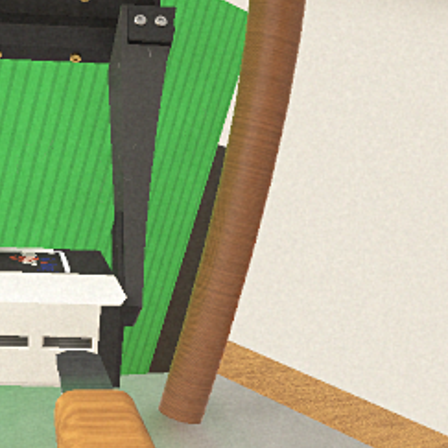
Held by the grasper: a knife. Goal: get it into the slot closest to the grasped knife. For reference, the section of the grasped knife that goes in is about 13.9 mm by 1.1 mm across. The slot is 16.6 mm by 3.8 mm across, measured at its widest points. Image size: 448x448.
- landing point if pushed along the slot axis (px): [73, 343]
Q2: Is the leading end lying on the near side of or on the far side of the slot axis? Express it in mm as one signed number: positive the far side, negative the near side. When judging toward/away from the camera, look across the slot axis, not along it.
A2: 0.6
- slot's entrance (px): [67, 343]
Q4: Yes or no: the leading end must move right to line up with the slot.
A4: no
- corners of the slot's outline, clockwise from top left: [43, 337], [92, 338], [92, 349], [42, 348]
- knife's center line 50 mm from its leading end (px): [86, 389]
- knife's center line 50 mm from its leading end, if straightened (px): [91, 407]
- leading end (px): [76, 351]
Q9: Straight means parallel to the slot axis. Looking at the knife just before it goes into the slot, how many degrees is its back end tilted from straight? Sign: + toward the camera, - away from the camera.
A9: +6.2°
